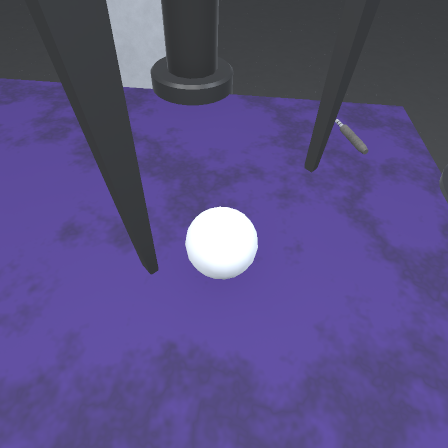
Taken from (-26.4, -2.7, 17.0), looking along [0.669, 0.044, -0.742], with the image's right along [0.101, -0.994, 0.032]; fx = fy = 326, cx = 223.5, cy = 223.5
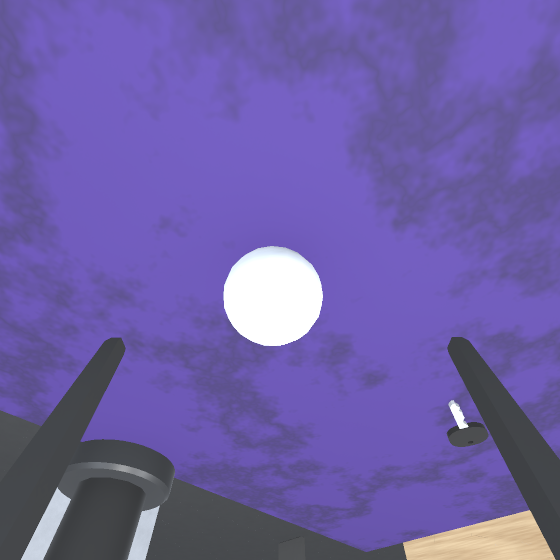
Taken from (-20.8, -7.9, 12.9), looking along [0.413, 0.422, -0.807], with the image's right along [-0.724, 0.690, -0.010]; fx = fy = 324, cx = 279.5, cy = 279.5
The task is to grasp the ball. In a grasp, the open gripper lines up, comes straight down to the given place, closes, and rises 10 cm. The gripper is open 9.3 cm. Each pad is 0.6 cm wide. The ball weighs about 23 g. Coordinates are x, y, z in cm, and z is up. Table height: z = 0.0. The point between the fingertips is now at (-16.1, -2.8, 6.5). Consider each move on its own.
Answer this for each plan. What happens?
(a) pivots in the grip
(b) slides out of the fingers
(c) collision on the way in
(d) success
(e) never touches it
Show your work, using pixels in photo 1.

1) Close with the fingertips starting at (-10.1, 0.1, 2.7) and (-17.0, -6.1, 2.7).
Open fingertips: (199, 182) and (299, 282)
Their height above the table: 2.7 cm
Way in: clear.
The fingers overlap it by 1.1 cm from their tips.
They meet a corner or a slope.
That's too steep for friction to hold.
Answer: b

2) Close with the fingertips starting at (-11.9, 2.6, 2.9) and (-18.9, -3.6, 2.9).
Open fingertips: (156, 196) and (249, 308)
Their height above the table: 2.9 cm
Way in: clear.
The fingers overlap it by 0.8 cm from their tips.
They meet a corner or a slope.
That's too steep for friction to hold.
Answer: b
